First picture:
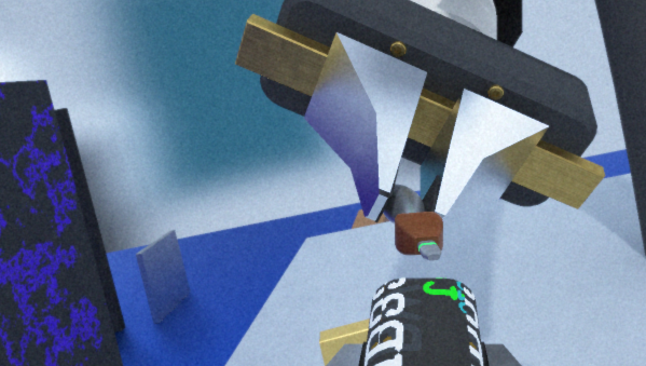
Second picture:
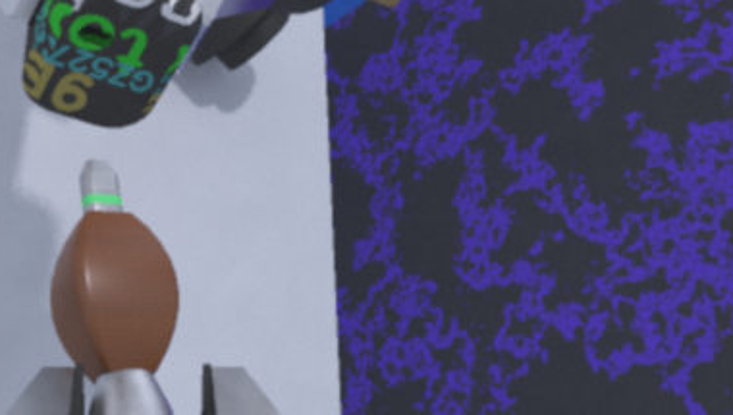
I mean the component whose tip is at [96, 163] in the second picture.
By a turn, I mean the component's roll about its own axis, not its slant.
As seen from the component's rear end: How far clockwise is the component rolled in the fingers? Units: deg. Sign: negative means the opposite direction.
24

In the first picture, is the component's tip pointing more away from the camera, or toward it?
Toward

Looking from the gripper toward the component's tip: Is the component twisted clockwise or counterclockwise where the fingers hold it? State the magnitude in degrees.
24° clockwise

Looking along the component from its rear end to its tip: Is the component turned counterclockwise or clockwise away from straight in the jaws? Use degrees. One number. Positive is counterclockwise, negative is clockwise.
-24

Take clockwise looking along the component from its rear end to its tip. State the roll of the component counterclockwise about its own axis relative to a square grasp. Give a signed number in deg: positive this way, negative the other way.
-24
